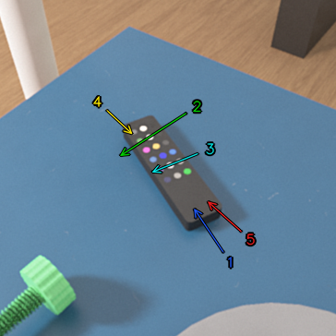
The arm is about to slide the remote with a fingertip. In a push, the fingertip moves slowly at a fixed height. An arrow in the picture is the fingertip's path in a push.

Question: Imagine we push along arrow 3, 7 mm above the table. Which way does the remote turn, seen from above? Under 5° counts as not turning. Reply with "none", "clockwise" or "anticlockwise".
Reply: anticlockwise
